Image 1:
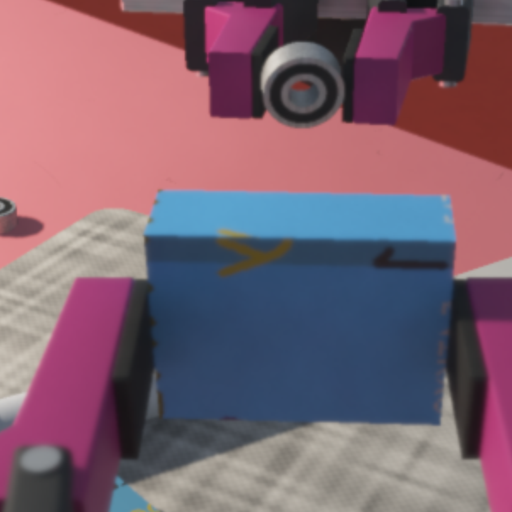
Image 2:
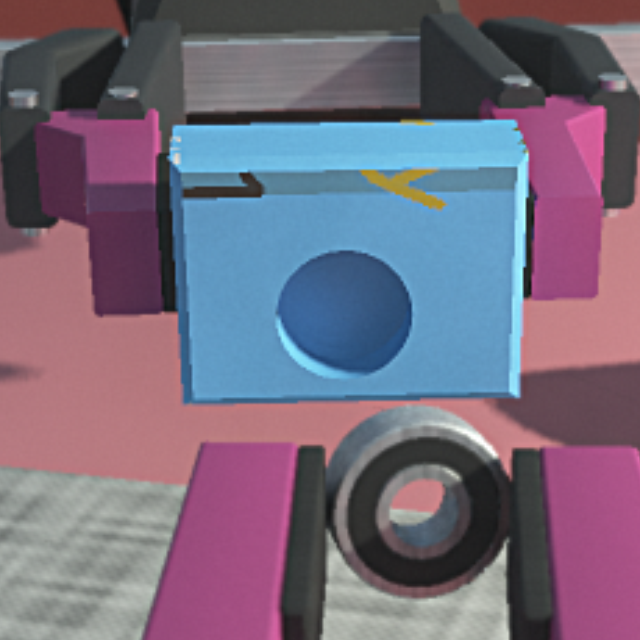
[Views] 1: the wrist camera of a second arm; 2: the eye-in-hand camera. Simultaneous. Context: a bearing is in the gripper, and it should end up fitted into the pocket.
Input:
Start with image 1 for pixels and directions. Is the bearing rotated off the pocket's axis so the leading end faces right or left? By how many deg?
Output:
8° right
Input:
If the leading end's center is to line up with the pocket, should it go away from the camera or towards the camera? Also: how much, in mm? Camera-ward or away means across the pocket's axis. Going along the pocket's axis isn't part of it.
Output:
8.2 mm away
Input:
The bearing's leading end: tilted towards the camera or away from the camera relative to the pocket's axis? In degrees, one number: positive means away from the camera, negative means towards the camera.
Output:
9
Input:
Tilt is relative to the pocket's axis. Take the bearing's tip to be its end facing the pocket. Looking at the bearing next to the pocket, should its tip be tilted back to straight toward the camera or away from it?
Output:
Its tip should be tilted back toward the camera.
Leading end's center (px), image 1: (303, 93)
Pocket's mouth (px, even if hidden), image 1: (308, 301)
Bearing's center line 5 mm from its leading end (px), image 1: (301, 81)
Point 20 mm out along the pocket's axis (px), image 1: (313, 242)
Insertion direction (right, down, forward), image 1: [-0.04, 0.56, -0.83]
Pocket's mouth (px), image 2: (344, 316)
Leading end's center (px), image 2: (410, 492)
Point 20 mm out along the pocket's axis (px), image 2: (350, 376)
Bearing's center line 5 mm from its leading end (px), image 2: (420, 507)
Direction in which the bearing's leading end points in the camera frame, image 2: [-0.17, -0.34, 0.92]
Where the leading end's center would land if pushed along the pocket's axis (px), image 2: (373, 251)
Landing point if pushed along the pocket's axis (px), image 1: (285, 255)
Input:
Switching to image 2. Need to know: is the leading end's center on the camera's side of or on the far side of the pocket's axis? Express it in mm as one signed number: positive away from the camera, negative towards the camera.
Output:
-8.1
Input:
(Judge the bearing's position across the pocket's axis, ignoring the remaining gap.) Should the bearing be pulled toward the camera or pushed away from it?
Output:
pushed
